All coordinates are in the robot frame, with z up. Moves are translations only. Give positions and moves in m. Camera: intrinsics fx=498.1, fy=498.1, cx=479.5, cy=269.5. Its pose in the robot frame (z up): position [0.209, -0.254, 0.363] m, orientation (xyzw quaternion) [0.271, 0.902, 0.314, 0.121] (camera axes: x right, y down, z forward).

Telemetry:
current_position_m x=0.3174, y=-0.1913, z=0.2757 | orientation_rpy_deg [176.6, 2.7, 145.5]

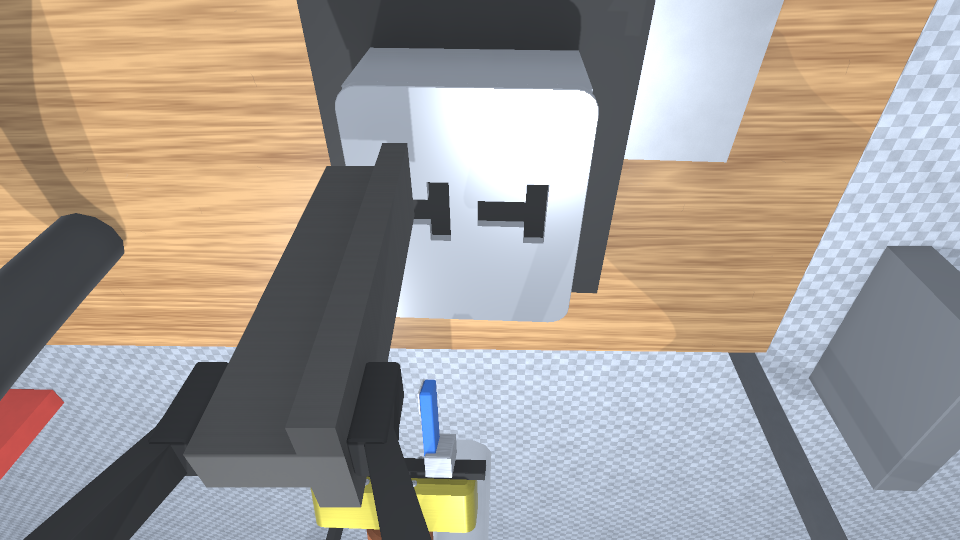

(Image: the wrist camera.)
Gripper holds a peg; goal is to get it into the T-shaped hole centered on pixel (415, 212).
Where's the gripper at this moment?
x=0.3174, y=-0.1913, z=0.2757

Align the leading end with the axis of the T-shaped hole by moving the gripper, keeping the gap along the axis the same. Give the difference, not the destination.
x=0.0111, y=0.0385, z=0.0000

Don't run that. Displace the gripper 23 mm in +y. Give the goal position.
x=0.3174, y=-0.1683, z=0.2757
